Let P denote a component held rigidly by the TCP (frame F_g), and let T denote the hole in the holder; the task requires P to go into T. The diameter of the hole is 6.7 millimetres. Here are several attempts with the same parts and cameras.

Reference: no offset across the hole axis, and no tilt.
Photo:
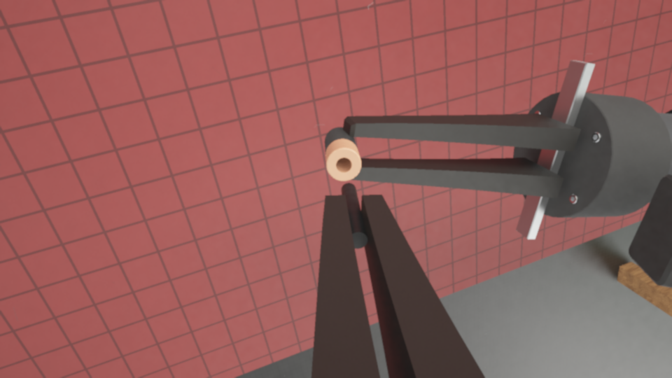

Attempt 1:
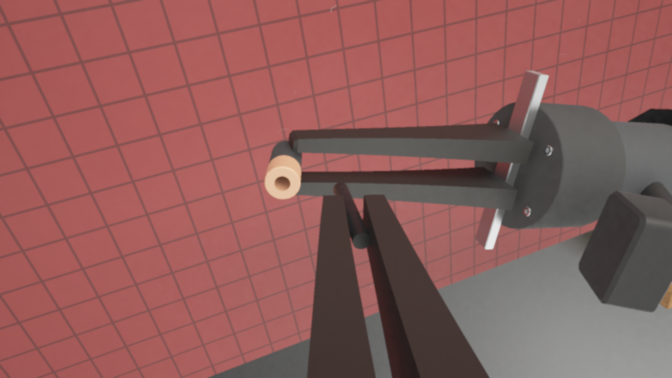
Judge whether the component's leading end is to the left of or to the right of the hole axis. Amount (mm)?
right, 22.4 mm

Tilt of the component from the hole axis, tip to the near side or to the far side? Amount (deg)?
far side, 1 degree

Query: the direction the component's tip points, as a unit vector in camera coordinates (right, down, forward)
[-0.16, -0.40, 0.90]

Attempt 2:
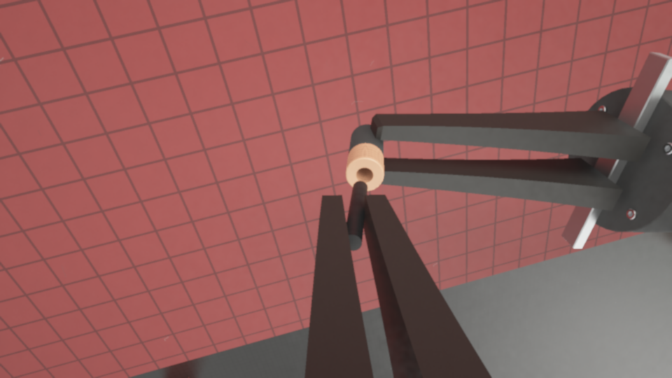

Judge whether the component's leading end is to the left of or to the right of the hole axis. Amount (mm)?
left, 1.3 mm

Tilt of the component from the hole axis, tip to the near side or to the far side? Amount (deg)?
far side, 5 degrees

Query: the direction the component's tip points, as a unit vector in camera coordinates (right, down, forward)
[0.11, -0.43, 0.90]
